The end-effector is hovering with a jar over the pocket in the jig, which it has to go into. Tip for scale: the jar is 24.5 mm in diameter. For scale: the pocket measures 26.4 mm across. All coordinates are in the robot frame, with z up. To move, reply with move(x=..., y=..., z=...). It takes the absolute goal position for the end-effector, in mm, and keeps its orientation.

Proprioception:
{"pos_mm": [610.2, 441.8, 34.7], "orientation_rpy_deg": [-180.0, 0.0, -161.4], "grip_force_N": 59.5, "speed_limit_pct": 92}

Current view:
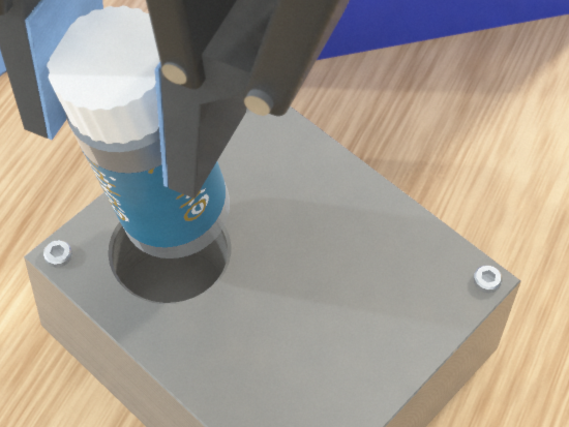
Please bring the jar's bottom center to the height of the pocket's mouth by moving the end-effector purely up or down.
move(x=610.2, y=441.8, z=26.6)
